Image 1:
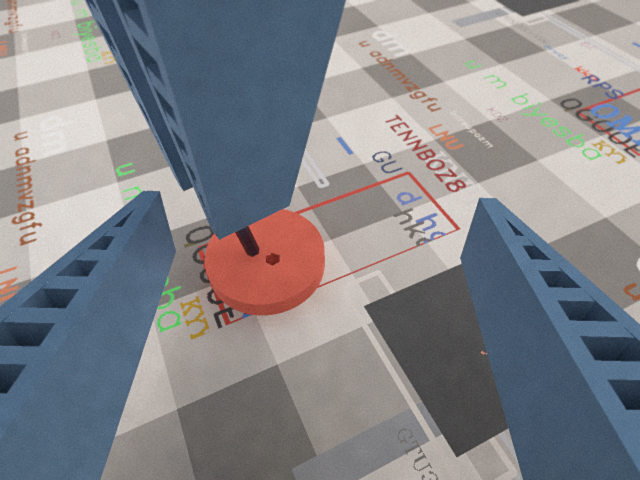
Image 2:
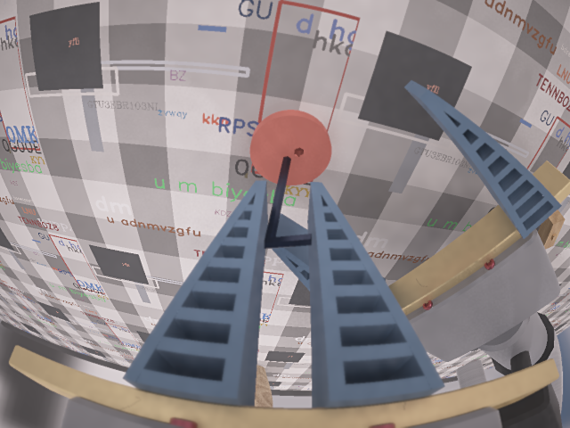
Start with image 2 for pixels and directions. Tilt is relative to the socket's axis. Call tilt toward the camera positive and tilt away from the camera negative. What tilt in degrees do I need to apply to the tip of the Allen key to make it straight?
-8°
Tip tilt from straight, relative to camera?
8° toward the camera.
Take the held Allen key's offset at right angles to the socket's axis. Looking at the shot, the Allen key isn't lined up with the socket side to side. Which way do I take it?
Right
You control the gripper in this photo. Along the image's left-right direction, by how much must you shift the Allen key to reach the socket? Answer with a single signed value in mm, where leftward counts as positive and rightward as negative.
-5.1 mm
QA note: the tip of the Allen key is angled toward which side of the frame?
Right
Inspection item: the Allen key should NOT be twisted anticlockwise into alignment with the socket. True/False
False
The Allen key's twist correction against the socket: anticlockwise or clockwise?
The twist correction is anticlockwise.
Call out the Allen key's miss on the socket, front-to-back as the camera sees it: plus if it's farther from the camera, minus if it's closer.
+2.9 mm
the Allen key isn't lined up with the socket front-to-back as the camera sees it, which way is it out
back, away from the camera
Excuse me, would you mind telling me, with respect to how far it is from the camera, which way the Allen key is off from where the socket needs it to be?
Too far from the camera
